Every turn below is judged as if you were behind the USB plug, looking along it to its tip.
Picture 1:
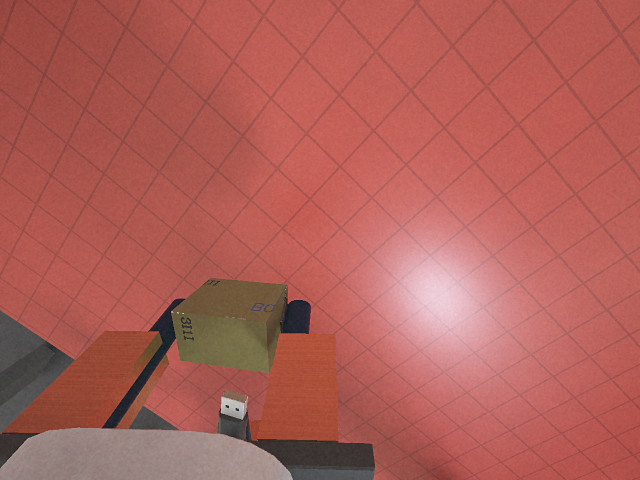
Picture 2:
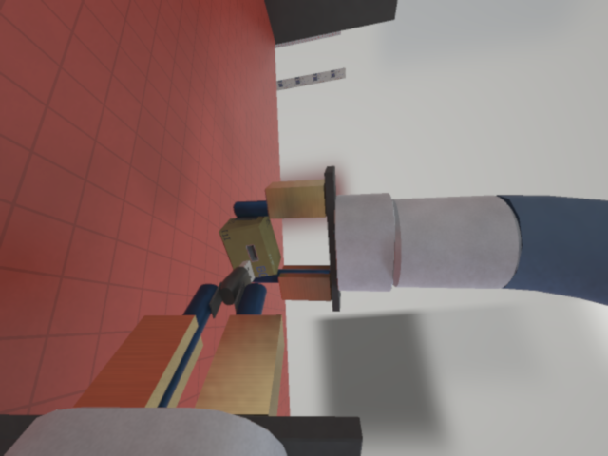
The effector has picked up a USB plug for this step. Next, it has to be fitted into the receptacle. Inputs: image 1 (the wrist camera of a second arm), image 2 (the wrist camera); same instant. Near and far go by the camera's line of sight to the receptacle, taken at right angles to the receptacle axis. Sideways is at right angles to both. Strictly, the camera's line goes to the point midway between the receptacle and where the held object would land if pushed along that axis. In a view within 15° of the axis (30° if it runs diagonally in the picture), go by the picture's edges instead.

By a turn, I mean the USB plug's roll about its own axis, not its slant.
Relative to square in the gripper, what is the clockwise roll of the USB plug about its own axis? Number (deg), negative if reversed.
-11
